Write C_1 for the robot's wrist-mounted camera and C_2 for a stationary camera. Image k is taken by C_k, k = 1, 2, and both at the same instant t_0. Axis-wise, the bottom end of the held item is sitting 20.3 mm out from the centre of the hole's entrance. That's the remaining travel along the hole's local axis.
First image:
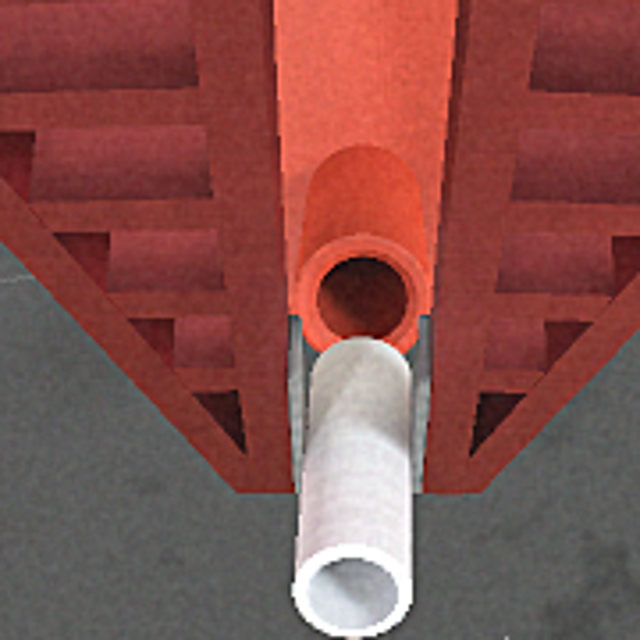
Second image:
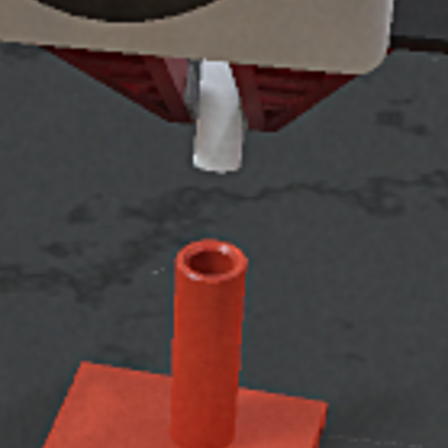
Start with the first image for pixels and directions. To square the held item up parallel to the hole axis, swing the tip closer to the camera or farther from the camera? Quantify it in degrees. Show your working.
Tip at [361, 380]
20 mm back along its center line: [355, 517]
If it were straight, that would be at [360, 469]
The difference has a component of 50.1 px farther from the camera
At about 12.05 px/mm, that's 50.1 / 12.05 = 4.2 mm
Its rear end leans asin(4.2 / 20) = 12° that way, so its tip points closer to the camera
Answer: Farther, 12°
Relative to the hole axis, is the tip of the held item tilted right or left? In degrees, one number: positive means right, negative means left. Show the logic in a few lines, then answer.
Tip at [361, 380]
20 mm back along its center line: [355, 517]
If it were straight, that would be at [360, 469]
The difference has a component of 4.8 px left
At about 13.1 px/mm, that's 4.8 / 13.1 = 0.4 mm
Its rear end leans asin(0.4 / 20) = 1° that way, so its tip points right
Answer: 1
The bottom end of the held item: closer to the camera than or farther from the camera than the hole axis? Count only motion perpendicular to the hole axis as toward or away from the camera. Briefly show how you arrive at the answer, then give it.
The first image: tip at [361, 380], hole at [362, 302]
The second image: tip at [216, 163], hole at [211, 259]
Let g be the gap along the axis, d the offset away from the first image's camera, and s the offset to the right in the first image
s ≈ 0.0 mm
In the first image it looks 6.7 mm out along the axis: 0.29 g + 0.96 d = 6.7
In the second image it looks 17.2 mm out along the axis: 0.83 g + 0.56 d + 0.06 s = 17.2
Solving: g = 20.1 mm, d = 0.9 mm
Answer: Farther
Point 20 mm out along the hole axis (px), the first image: [361, 370]
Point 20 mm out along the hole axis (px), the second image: [216, 167]
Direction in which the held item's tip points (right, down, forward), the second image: [-0.05, 0.81, 0.58]
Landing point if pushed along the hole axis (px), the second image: [212, 256]
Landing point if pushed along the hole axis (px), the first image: [361, 310]
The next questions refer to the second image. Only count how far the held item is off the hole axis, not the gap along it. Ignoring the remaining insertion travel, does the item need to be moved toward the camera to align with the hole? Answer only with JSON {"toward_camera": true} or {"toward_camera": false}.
{"toward_camera": true}
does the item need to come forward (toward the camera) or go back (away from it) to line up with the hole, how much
forward, 0.8 mm
